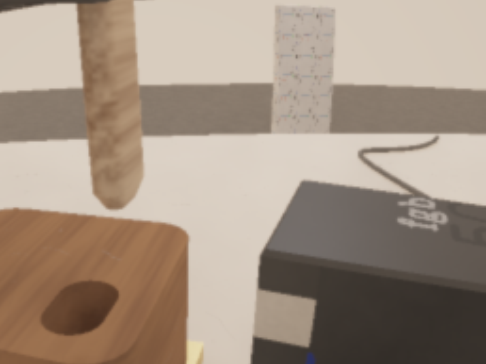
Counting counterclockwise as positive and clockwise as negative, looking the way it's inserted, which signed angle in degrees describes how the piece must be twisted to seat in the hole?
4°
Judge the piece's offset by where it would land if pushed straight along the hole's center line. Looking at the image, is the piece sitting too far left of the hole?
No
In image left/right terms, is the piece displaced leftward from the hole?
No
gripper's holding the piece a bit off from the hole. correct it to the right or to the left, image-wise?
to the left
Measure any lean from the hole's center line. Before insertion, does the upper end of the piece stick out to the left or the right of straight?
left
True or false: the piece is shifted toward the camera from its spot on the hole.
False
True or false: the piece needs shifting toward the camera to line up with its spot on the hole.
True
